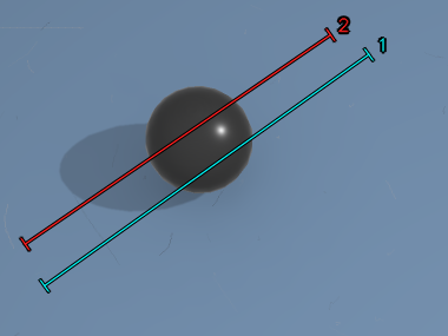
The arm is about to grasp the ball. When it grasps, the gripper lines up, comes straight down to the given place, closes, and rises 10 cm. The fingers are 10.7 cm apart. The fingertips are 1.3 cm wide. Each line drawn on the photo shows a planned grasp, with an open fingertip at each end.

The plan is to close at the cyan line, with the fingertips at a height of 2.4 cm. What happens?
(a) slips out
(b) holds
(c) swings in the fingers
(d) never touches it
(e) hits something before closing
a
